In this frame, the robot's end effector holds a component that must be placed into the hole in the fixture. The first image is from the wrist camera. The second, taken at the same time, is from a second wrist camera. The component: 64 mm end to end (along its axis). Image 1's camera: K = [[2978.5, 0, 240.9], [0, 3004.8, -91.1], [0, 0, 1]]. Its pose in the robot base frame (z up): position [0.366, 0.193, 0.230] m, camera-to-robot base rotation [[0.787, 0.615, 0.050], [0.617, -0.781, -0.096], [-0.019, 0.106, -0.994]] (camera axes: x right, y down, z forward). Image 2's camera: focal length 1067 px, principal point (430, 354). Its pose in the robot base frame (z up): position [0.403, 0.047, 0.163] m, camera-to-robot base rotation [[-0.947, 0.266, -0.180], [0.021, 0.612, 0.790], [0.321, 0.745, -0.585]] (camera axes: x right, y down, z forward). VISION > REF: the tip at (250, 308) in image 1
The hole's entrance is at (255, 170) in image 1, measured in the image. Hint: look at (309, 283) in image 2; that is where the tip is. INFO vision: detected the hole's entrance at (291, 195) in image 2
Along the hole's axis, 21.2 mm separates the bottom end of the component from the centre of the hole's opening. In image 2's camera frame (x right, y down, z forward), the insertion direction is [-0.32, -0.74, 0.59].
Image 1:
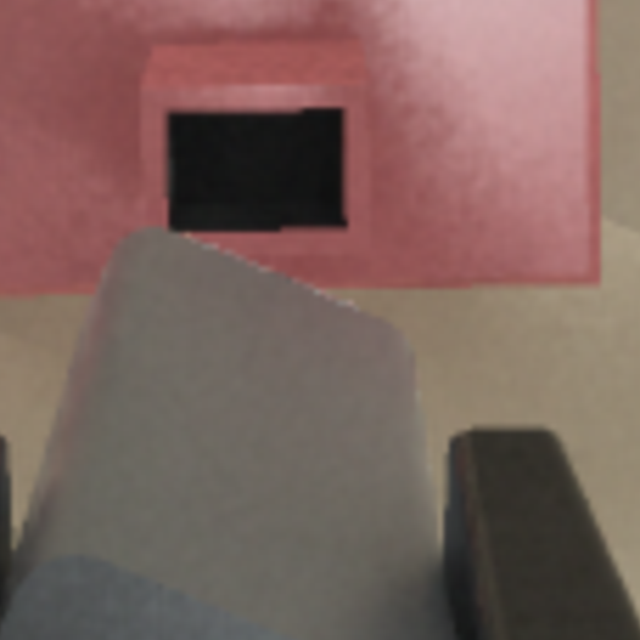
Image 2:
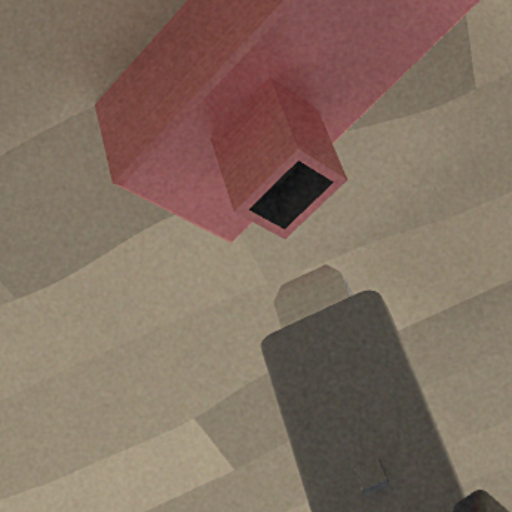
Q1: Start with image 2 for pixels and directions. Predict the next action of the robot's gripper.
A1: Roll the component 24 degrees anticlockwise, as seen from its back end. Move the component 1.9 mm to the right and 3.3 mm away from the viewer. Then slide it straight in.

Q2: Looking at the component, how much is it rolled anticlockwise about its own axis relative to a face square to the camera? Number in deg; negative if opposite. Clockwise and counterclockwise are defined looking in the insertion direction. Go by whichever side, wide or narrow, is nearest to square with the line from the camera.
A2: 8
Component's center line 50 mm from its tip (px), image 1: (230, 604)
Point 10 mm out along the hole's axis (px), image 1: (253, 202)
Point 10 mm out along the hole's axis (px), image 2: (307, 240)
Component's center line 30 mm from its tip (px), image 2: (371, 454)
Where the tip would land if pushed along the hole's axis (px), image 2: (273, 185)
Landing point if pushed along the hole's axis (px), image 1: (256, 229)
